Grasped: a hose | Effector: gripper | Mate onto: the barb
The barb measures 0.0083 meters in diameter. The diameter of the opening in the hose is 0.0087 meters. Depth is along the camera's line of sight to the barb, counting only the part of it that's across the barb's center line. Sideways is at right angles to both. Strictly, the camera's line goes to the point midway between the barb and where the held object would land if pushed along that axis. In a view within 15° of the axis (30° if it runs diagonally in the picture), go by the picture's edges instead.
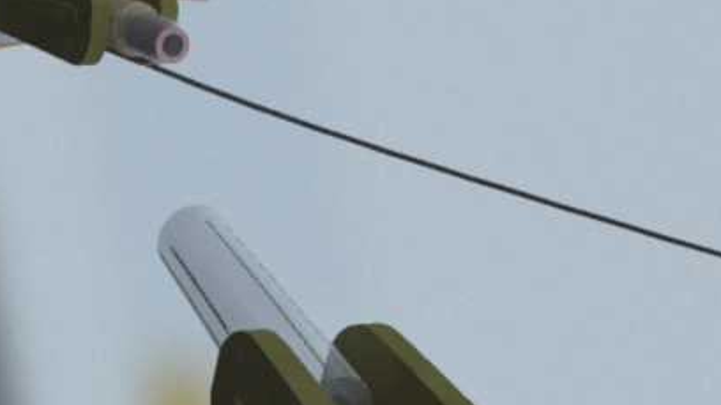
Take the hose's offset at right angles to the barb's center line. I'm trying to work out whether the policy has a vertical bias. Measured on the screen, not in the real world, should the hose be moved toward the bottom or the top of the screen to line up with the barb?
Top

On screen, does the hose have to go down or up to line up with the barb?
Up

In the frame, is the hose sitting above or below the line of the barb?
Below

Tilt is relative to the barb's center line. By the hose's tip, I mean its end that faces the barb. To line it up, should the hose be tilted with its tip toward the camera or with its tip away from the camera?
Tilt it 6° with its tip toward the camera.

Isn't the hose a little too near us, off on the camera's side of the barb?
No

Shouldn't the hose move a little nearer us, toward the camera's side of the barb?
Yes

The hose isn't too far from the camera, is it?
Yes, it is.
